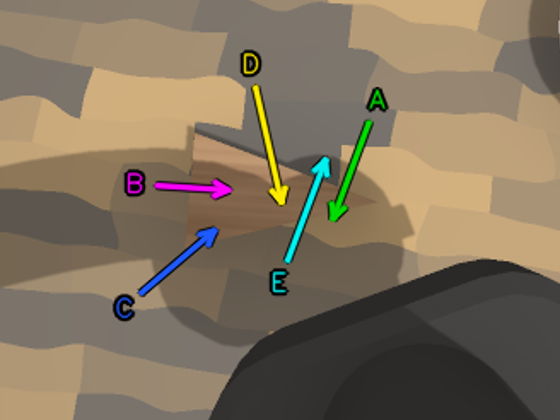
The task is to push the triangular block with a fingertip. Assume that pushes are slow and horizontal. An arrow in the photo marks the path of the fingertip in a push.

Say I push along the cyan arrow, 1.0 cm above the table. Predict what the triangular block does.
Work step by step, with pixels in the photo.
The push goes from (287, 260) to (325, 160).
In the photo, it goes mostly up.
The center of mass is at (256, 193).
The push's line passes right of the center of mass.
Pushing up, right of the center of mass, turns it counterclockwise.
Answer: It slides, and turns counterclockwise by about 40° (seen from above).
